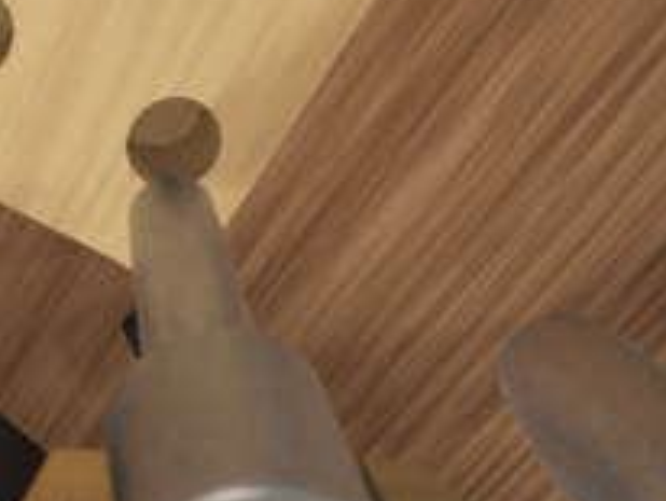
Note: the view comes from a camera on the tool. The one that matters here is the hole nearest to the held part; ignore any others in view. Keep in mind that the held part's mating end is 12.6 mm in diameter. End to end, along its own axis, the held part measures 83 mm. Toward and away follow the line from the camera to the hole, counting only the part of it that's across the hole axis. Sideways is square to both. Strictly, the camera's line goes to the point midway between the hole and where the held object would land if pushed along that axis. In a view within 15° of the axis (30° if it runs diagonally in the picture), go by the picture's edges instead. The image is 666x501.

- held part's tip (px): (171, 218)
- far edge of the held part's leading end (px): (185, 256)
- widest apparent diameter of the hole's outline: 98 px
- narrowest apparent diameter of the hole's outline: 90 px
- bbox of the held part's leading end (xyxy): [127, 175, 216, 259]
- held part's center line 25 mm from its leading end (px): (186, 289)
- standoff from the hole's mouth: 9.8 mm
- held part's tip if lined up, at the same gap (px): (181, 164)
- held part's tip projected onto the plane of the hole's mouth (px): (164, 195)
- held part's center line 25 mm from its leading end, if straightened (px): (193, 289)

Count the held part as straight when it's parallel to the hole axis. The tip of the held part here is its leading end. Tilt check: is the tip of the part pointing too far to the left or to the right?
right

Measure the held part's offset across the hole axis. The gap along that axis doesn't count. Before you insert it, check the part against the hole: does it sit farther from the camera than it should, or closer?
Farther
